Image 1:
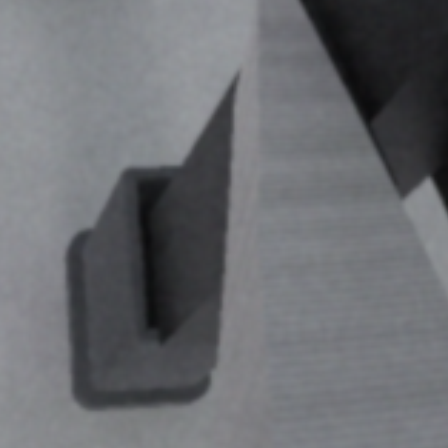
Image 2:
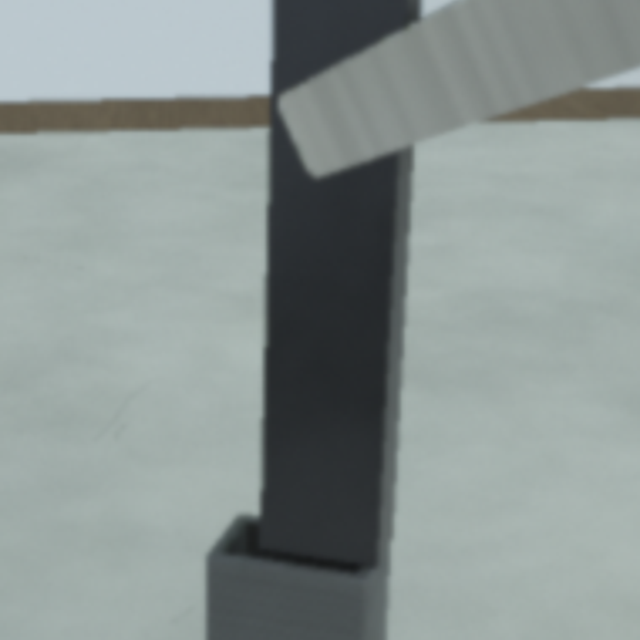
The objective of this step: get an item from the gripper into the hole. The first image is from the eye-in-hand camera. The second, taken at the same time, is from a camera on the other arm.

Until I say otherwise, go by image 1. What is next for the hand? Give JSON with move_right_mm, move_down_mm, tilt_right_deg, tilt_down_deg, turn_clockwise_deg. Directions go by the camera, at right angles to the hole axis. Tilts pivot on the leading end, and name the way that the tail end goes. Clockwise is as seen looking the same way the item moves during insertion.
{"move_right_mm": 0.3, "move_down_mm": -3.7, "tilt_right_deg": 0, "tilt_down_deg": 0, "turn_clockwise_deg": 0}
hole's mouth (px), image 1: [190, 250]
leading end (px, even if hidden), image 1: [191, 280]
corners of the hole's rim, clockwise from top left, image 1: [137, 180], [228, 177], [244, 321], [149, 327]
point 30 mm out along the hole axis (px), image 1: [261, 157]
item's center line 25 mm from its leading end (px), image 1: [250, 212]
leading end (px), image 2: [326, 548]
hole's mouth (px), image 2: [299, 544]
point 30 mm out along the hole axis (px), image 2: [305, 326]
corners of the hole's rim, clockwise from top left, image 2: [246, 518], [376, 537], [356, 572], [221, 552]
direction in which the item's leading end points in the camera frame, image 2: [0.01, 0.94, 0.34]
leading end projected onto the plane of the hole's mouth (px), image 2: [326, 549]
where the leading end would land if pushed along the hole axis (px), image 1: [190, 281]
